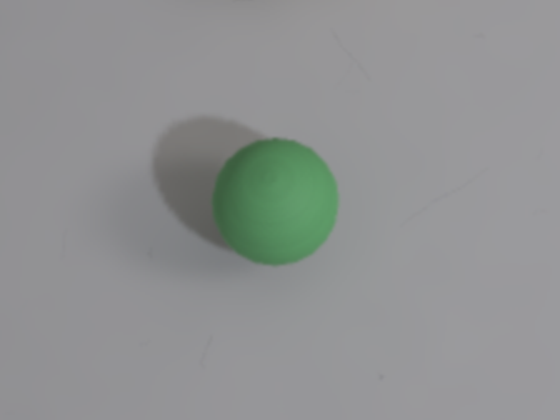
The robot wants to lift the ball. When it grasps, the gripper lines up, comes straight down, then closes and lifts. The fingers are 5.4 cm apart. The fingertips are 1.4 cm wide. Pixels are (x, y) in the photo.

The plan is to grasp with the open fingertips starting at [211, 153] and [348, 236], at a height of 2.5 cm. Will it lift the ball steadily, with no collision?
Yes
